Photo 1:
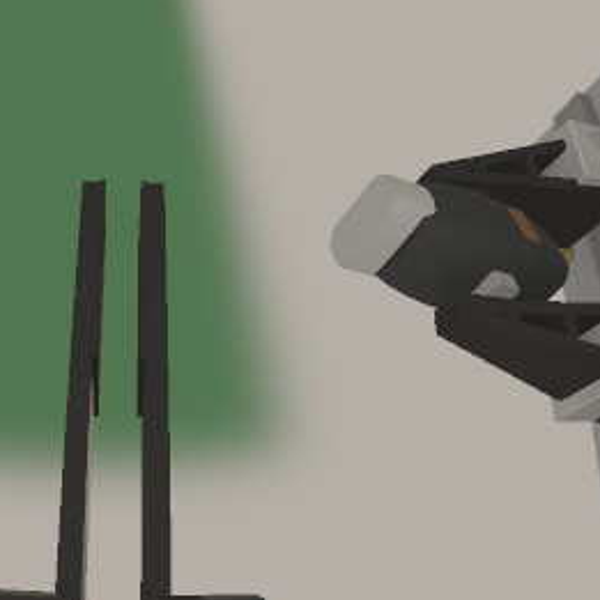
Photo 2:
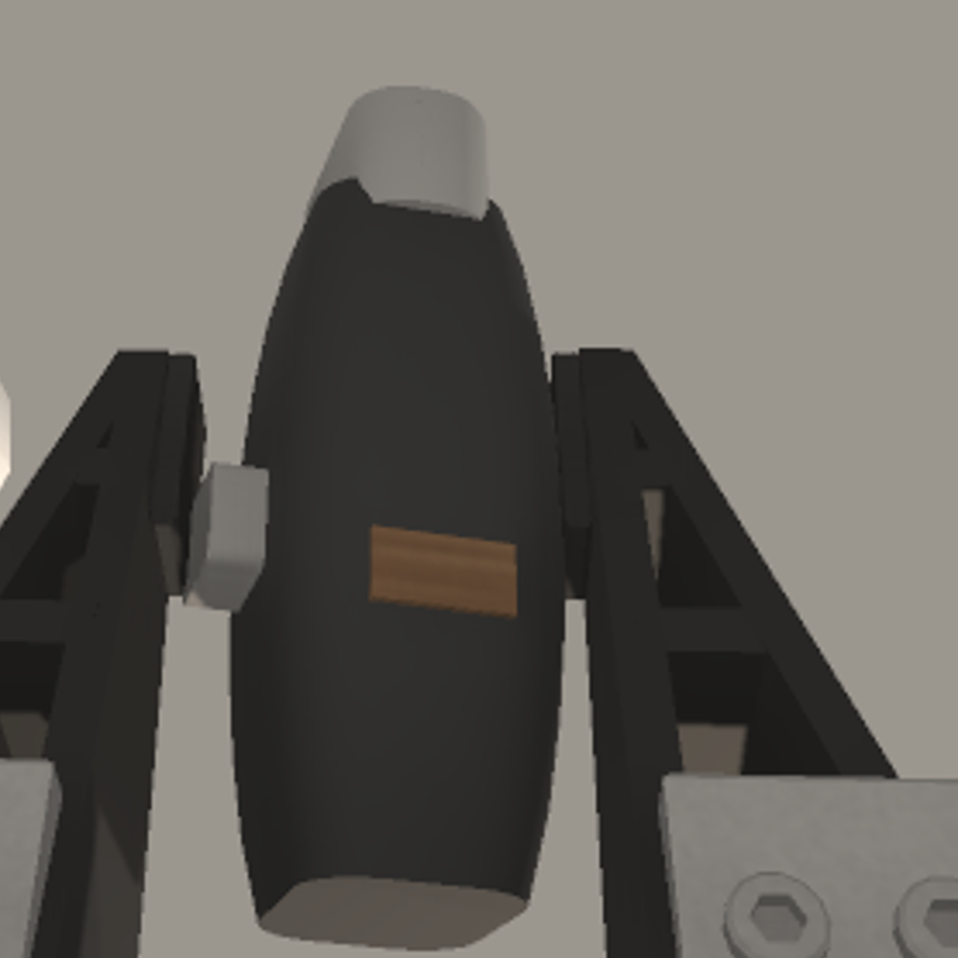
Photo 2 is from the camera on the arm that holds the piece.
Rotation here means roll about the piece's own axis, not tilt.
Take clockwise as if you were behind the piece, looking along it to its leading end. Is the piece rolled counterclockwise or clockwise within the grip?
clockwise

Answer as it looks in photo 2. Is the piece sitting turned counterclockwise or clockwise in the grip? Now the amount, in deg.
17° clockwise

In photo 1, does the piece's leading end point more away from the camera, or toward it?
toward

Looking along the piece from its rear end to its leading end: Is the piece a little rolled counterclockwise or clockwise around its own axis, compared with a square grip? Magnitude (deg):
17° clockwise
